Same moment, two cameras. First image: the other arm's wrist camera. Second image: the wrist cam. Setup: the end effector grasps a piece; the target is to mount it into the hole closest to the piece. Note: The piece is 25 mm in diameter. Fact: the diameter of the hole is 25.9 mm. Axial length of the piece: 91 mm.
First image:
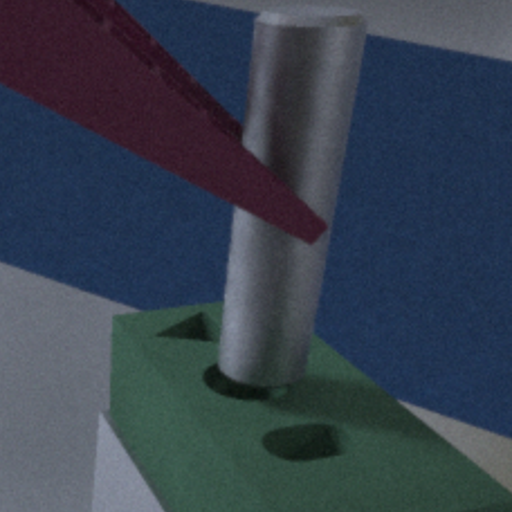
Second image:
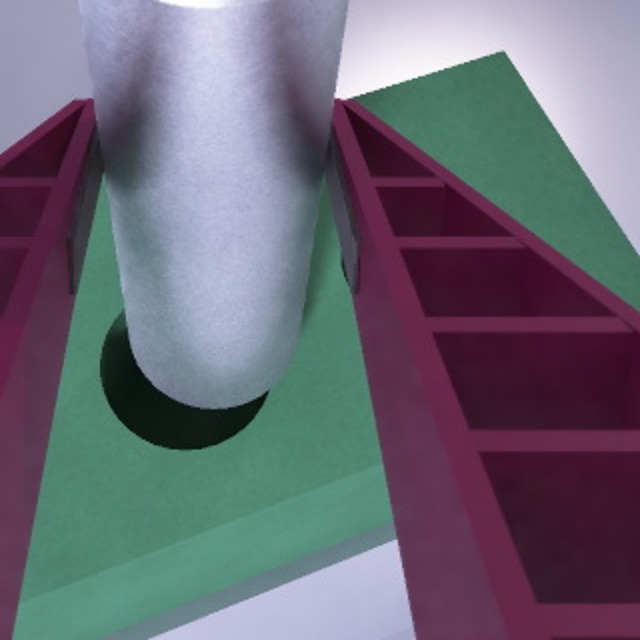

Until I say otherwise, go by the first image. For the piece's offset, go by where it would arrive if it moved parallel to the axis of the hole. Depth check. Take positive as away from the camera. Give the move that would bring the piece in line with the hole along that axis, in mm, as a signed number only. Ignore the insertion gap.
+3.5
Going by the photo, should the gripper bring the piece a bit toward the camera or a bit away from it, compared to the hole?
A bit away from the camera, 3.5 mm.
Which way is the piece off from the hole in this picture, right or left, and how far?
Right, 3.7 mm
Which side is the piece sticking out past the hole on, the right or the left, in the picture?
right
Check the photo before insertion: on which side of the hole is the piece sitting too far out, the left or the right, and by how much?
The right, 3.7 mm
